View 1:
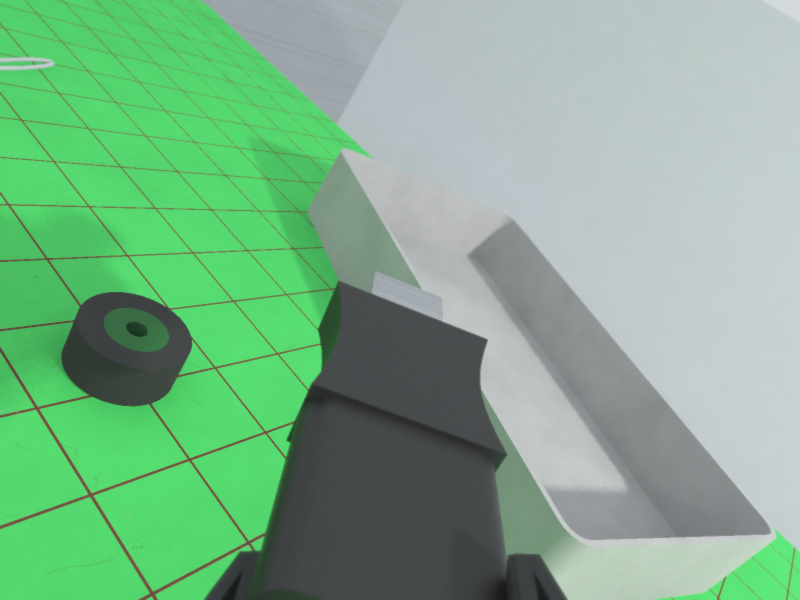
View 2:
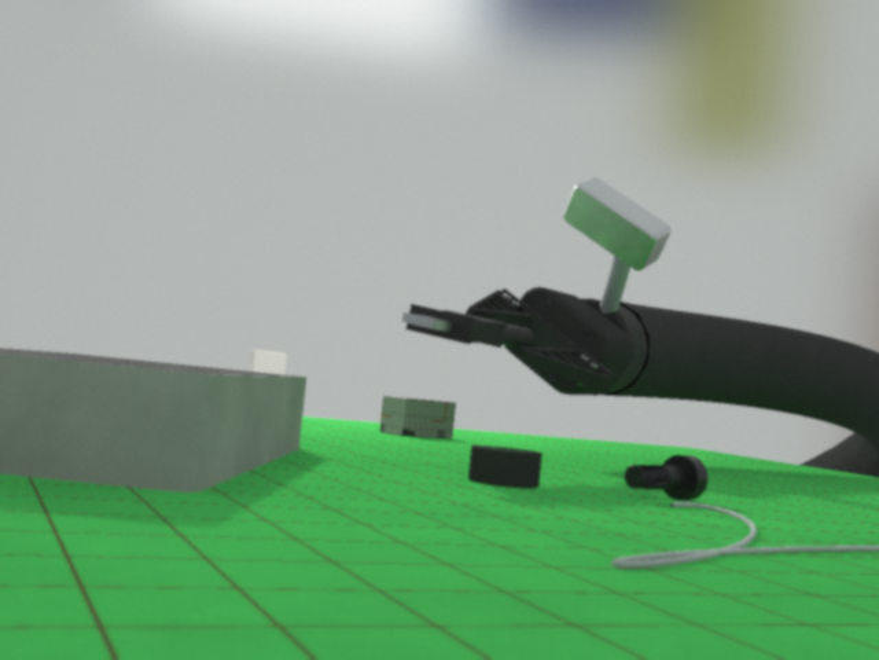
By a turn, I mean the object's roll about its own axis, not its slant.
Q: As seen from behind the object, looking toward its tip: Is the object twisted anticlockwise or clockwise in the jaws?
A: Clockwise
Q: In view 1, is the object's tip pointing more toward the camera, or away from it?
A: Away
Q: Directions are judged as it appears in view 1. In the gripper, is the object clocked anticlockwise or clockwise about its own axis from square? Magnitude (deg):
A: 24° clockwise
